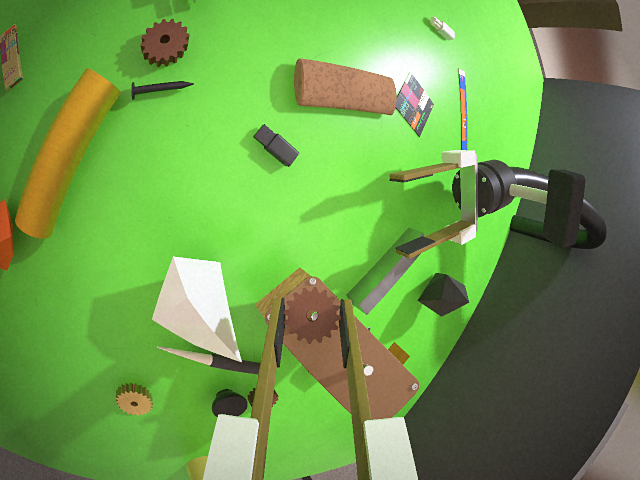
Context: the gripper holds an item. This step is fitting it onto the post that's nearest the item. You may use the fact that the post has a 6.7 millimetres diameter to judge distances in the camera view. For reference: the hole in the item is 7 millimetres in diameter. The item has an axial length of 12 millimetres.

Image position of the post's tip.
(317, 316)

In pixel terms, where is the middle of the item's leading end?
(312, 315)

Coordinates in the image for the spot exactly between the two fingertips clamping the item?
(312, 310)

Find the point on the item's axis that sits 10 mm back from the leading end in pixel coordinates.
(312, 315)

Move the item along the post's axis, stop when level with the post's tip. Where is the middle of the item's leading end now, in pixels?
(312, 315)

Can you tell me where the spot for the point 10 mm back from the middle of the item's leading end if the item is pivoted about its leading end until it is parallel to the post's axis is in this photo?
(312, 313)

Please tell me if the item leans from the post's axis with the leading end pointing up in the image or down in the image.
Up

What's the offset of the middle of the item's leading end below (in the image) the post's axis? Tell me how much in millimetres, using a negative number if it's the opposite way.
-0.9

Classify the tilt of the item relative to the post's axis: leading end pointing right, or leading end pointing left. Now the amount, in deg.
Left, 0.5 deg

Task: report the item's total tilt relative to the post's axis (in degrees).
6.9 deg
